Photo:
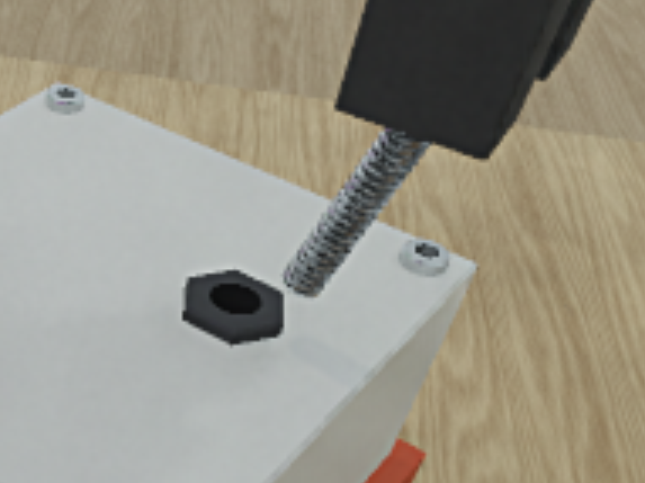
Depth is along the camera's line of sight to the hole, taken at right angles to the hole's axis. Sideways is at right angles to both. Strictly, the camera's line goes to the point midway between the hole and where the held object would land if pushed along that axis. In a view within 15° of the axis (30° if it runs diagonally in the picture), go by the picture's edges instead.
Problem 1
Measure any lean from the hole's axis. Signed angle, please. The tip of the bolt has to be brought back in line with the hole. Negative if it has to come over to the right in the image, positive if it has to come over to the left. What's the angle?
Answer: -13°
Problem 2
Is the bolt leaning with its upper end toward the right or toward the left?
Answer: Its upper end is leaning toward the right.
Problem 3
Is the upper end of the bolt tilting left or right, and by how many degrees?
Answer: Right, 13 degrees
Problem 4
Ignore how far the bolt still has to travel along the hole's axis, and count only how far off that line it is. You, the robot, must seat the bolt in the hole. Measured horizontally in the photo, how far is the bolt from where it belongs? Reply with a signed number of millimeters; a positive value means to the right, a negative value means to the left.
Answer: +6.5 mm
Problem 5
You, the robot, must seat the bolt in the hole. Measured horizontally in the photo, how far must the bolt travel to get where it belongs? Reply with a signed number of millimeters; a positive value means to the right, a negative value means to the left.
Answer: -6.5 mm
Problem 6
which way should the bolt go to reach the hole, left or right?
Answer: left
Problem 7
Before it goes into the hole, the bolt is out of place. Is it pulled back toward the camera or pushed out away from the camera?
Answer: Pulled back
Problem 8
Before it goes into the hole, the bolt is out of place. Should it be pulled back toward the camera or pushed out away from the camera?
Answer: Pushed out
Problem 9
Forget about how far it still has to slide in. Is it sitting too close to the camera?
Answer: Yes
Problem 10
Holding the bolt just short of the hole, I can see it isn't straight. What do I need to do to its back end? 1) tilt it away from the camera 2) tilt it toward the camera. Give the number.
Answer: 1
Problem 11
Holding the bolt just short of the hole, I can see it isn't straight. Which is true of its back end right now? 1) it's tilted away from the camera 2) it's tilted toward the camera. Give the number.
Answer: 2
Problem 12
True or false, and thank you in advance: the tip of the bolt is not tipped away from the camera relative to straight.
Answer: False
